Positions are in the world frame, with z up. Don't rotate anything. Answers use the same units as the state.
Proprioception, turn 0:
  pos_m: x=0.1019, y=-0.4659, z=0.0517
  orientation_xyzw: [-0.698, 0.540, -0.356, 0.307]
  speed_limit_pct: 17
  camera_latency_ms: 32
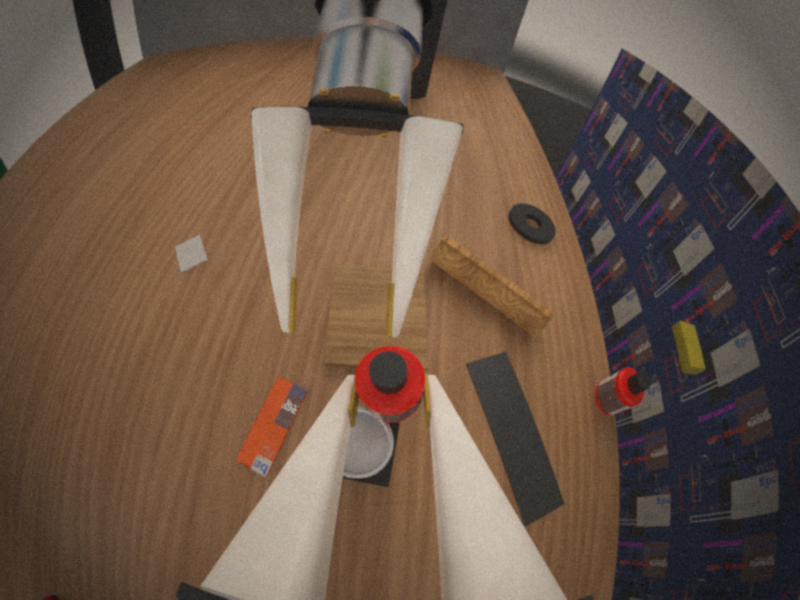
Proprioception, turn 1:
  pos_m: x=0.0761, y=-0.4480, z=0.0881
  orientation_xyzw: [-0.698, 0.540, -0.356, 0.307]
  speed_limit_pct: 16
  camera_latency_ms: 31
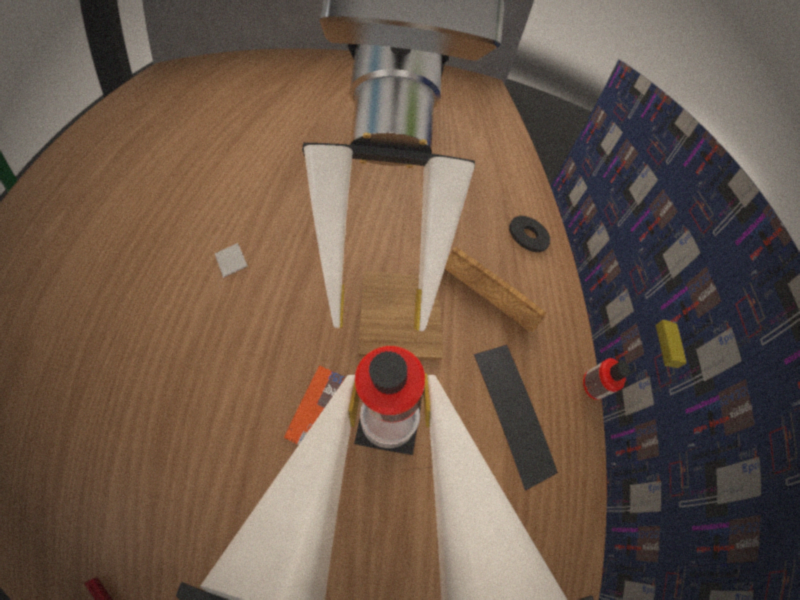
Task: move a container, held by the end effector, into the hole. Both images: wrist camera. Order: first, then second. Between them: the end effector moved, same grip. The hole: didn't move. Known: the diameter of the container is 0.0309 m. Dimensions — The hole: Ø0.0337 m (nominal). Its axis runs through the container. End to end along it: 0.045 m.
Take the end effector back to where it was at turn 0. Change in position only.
x=0.0258, y=-0.0179, z=-0.0364
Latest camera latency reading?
31 ms
